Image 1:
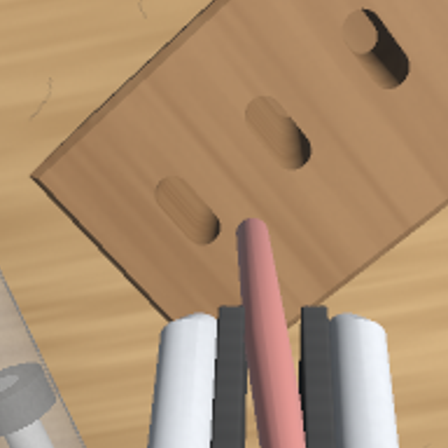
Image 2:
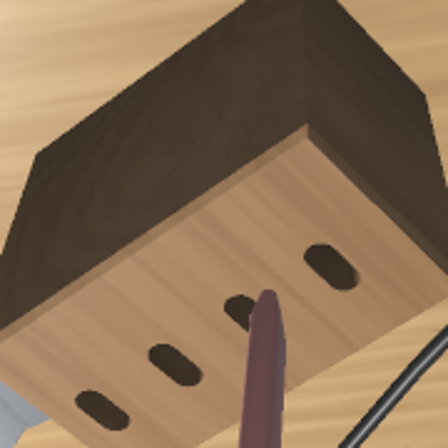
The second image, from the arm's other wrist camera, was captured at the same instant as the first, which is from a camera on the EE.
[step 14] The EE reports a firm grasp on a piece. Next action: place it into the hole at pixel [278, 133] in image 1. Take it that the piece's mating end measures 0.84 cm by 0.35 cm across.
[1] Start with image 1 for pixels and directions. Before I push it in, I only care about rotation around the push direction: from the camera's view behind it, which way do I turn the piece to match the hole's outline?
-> Counterclockwise

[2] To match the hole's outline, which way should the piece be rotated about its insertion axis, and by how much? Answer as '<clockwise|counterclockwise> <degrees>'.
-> counterclockwise 30

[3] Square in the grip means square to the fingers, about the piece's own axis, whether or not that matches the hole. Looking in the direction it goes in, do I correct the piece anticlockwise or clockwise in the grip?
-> clockwise

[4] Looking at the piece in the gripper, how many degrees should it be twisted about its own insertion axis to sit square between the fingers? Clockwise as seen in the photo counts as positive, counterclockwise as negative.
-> 10°

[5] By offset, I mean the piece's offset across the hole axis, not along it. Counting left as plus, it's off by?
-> 2.6 mm

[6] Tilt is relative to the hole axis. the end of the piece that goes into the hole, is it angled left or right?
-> left

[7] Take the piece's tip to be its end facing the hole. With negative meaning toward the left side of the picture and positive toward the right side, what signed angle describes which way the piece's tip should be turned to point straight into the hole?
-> +3°

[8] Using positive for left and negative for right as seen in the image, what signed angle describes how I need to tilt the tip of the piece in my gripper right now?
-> -3°

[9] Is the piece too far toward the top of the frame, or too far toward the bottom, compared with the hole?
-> Too far toward the bottom

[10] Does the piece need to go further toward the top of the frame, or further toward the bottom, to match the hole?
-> Further toward the top

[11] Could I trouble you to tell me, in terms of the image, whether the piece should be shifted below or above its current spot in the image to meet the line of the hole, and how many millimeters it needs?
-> Above, 10.7 mm
